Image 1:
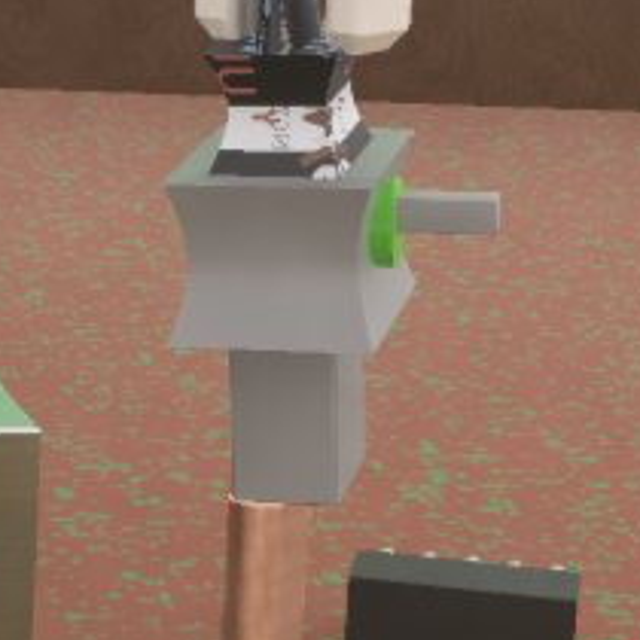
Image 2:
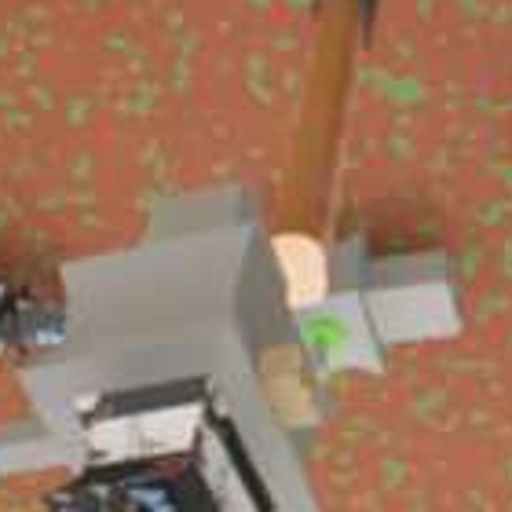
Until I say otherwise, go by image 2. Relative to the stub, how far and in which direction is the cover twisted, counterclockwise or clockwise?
It's twisted 16° counterclockwise.

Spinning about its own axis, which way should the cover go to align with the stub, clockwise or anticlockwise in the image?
It should go clockwise.

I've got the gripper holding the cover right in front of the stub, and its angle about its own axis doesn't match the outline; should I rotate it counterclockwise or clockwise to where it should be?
Rotate it 16° clockwise.

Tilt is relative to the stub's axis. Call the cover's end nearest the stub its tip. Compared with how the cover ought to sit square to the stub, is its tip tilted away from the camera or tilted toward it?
Away from the camera

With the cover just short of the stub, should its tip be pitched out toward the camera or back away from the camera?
Out toward the camera

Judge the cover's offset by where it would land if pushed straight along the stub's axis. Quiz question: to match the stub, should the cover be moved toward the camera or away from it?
Away from it

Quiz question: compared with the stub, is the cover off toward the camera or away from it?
Toward it

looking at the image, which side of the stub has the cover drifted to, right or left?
left

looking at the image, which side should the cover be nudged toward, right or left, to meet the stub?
right
